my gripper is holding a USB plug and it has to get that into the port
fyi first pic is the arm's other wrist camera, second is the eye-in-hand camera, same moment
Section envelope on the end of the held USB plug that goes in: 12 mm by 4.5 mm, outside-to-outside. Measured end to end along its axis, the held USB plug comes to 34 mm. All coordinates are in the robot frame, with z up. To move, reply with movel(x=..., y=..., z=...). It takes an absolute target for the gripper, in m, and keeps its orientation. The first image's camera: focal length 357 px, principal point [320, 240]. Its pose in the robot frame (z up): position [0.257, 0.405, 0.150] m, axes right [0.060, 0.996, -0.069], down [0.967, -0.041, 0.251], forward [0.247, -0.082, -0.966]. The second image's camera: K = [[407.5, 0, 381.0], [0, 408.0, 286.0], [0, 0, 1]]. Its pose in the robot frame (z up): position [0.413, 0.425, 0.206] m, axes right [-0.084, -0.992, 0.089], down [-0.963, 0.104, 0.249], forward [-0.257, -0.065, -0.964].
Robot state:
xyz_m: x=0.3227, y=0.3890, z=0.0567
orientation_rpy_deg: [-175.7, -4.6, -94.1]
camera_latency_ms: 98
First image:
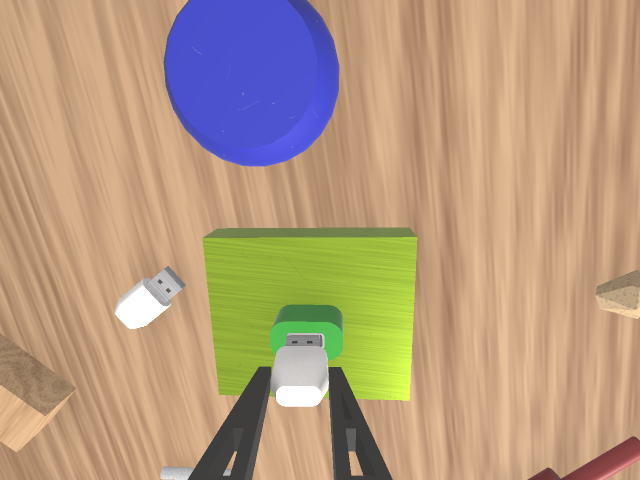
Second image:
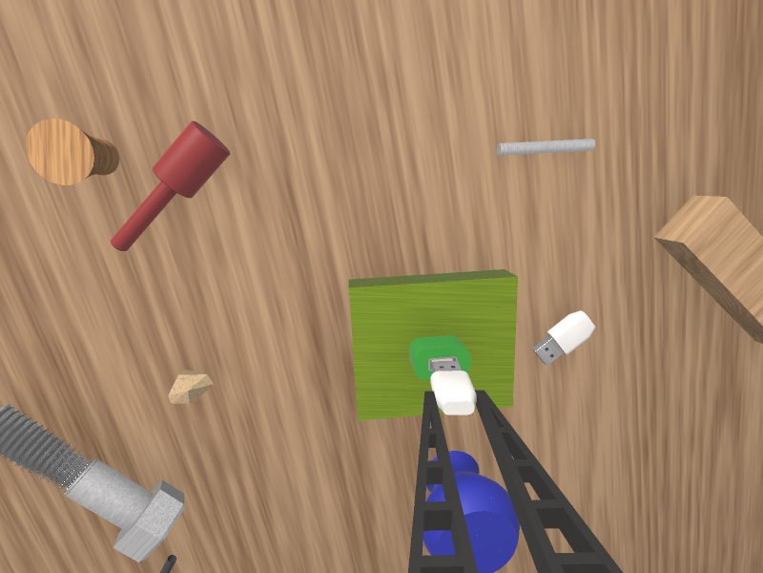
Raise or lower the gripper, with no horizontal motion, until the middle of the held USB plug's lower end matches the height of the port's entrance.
movel(x=0.3227, y=0.3890, z=0.0559)
